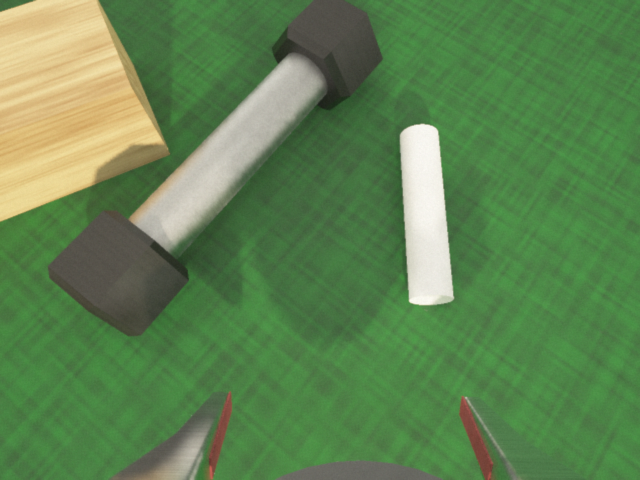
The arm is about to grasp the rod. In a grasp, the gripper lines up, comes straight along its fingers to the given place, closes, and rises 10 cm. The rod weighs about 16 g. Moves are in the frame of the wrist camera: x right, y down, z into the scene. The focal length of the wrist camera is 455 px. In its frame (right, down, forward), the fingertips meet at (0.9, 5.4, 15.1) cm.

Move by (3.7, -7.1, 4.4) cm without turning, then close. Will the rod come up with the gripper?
Yes
